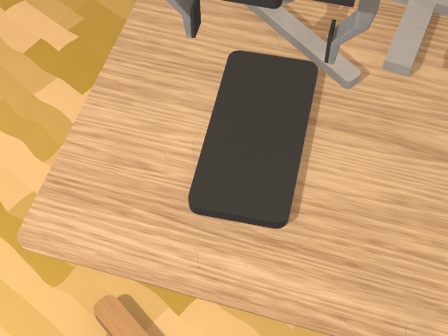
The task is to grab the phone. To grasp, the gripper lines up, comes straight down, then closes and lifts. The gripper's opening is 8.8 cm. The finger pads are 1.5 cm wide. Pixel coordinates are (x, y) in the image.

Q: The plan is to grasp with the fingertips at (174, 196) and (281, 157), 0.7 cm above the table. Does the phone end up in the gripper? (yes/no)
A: no
